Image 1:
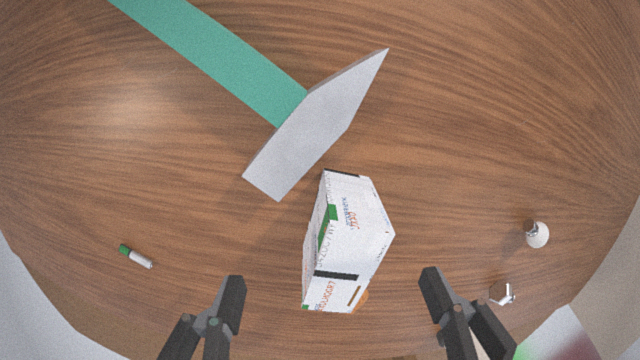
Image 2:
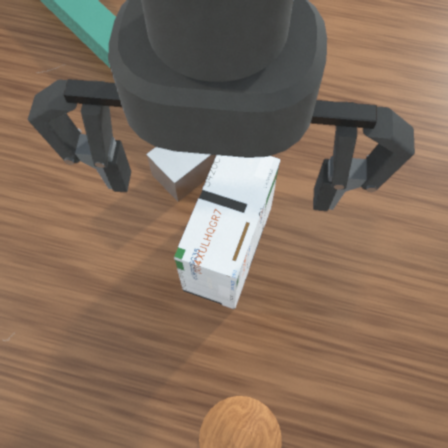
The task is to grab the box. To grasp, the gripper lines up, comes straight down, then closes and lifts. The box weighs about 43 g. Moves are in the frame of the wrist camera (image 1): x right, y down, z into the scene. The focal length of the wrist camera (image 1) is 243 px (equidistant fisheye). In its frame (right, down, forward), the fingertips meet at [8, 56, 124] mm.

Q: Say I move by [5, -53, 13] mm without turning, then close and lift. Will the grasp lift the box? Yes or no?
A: No

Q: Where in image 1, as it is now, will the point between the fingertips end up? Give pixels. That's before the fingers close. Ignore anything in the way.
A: [343, 184]

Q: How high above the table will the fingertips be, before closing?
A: 37 mm

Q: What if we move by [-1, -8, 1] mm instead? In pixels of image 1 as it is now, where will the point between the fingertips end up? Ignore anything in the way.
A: [333, 270]

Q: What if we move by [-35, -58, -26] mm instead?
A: [254, 175]
